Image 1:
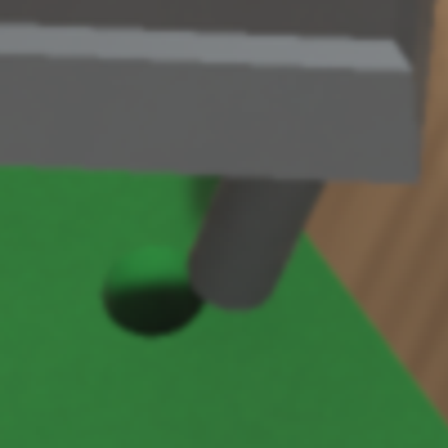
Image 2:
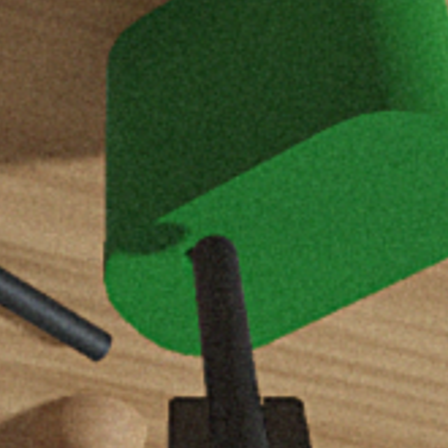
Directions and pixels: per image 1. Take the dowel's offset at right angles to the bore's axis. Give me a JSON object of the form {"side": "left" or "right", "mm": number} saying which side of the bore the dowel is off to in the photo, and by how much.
{"side": "right", "mm": 4.8}
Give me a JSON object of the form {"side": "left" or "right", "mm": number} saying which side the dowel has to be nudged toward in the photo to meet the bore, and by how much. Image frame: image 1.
{"side": "left", "mm": 4.8}
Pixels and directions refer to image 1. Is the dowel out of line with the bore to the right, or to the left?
right
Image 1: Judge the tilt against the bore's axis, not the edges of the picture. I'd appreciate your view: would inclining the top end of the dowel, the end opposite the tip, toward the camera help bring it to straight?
No
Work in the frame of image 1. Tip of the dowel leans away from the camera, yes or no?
Yes
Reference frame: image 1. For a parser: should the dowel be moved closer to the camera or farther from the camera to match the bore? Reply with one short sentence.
It should be moved farther from the camera.
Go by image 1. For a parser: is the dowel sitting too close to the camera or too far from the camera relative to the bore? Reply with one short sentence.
It is too close to the camera.
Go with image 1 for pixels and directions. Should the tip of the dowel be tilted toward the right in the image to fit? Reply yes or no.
yes
